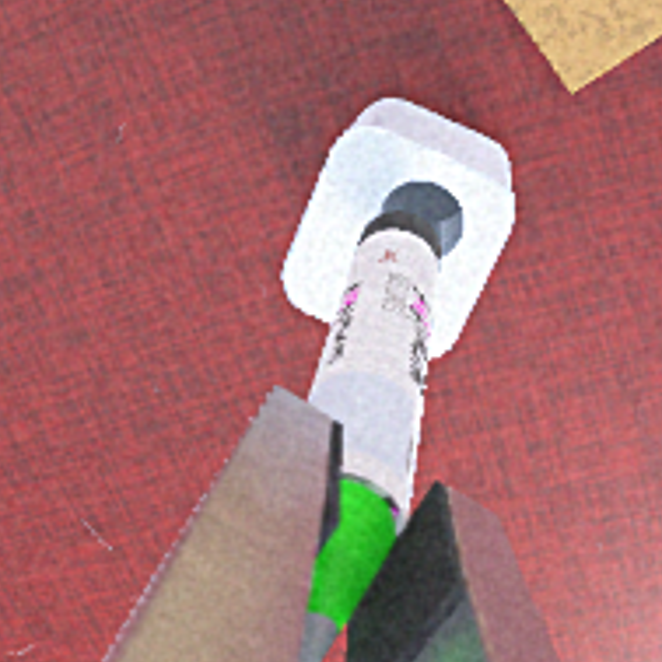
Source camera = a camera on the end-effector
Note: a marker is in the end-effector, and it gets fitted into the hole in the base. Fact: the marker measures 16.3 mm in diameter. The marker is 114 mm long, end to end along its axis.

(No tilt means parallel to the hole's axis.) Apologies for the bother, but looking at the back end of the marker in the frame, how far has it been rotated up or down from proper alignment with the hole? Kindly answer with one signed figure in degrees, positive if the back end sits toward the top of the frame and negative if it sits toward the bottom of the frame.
-6.8°
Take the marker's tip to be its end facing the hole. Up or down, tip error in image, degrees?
Up 6.8°
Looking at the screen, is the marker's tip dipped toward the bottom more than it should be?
No
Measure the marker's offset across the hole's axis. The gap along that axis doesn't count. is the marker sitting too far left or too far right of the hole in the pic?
too far left
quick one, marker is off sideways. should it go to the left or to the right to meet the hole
to the right
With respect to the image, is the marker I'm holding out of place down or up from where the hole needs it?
down
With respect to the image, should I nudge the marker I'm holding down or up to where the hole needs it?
up
